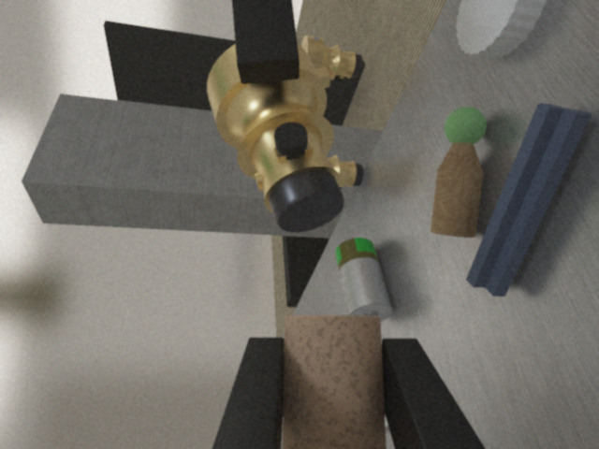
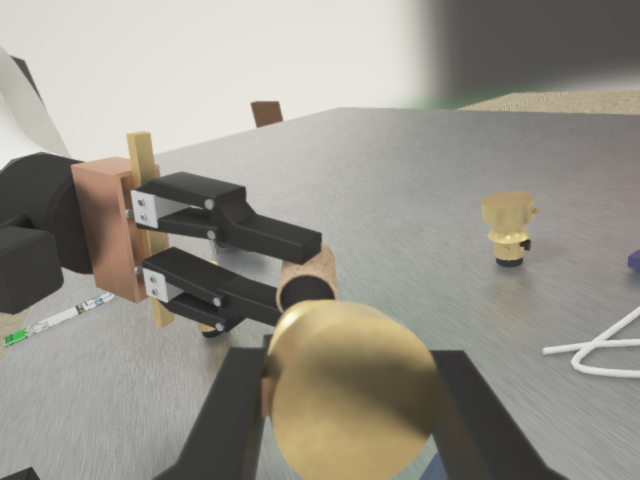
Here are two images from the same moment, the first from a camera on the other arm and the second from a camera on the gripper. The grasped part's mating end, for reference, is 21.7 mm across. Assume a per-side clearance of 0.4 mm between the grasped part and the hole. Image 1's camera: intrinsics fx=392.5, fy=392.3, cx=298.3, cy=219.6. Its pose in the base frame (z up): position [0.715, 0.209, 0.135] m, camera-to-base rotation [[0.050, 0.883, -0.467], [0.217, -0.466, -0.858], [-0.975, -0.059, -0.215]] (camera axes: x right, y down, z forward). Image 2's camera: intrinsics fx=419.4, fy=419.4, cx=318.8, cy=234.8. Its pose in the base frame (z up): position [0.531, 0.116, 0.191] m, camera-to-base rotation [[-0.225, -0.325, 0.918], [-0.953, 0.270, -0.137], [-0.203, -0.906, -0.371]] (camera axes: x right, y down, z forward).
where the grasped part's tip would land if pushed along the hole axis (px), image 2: (307, 288)
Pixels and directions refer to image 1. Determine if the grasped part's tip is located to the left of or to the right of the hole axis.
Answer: left
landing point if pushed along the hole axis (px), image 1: (311, 316)
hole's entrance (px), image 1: (332, 316)
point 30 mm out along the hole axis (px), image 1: (330, 213)
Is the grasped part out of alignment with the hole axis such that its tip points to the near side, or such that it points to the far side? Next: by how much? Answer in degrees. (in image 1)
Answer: near side, 13°
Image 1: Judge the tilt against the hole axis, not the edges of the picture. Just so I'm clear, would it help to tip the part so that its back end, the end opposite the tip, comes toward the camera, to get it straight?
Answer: Yes
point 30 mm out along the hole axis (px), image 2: (305, 343)
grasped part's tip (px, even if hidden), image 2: (305, 329)
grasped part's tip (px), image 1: (311, 214)
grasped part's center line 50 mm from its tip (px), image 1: (267, 99)
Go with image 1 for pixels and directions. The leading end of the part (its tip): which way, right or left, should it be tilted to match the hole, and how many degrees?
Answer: Left, 19°
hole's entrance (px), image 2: (307, 299)
